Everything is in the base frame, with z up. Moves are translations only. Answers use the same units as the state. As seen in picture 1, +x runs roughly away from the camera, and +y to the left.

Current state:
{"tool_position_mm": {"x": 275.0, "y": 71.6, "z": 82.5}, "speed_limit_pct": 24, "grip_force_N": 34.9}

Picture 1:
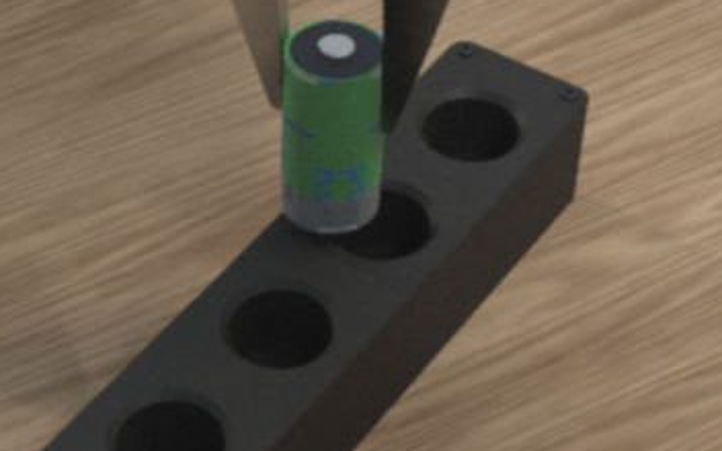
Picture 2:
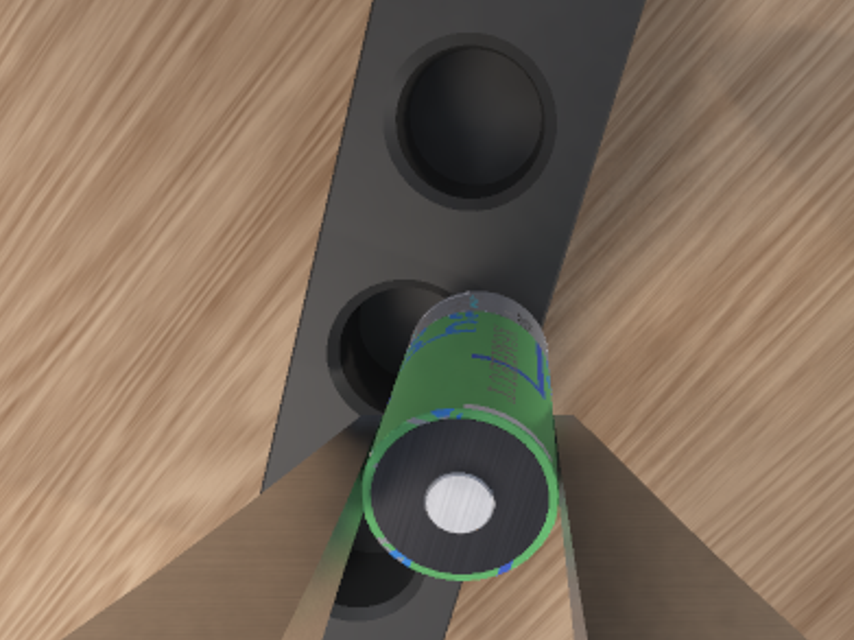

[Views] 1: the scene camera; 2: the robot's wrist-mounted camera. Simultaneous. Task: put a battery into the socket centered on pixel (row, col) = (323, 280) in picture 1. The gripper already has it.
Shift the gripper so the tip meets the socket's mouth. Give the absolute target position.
{"x": 234.6, "y": 83.5, "z": 79.2}
